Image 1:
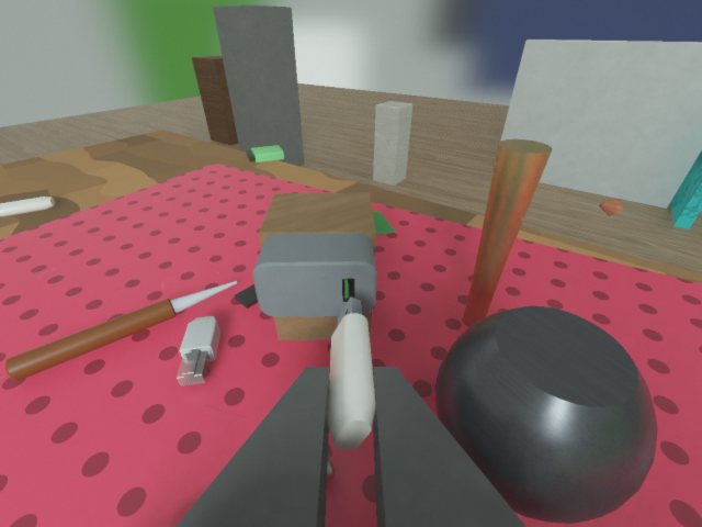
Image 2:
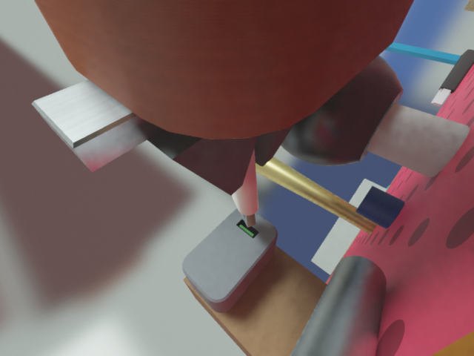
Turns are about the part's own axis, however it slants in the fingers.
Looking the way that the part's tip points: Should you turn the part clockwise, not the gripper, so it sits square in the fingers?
No
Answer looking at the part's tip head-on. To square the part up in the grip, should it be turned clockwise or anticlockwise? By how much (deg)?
26° clockwise
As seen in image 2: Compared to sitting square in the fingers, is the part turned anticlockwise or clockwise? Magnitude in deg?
26° clockwise
